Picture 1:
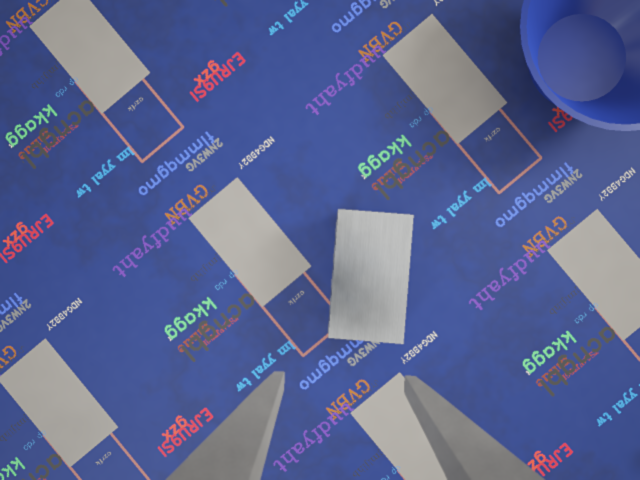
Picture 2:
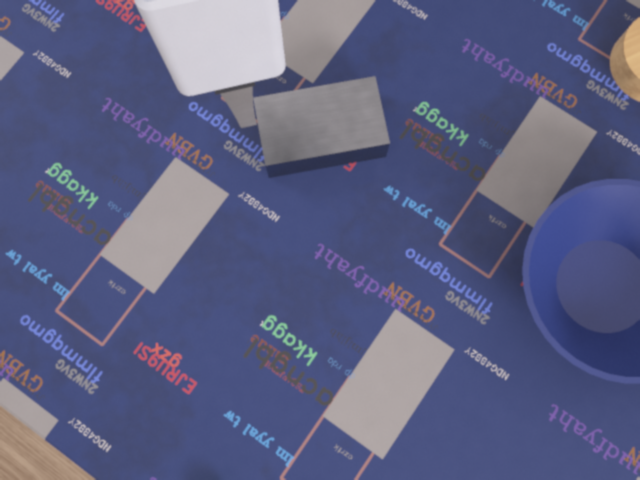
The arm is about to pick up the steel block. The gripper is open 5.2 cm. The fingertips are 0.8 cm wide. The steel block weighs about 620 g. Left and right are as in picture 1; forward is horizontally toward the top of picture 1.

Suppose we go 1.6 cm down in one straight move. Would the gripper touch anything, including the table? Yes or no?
No
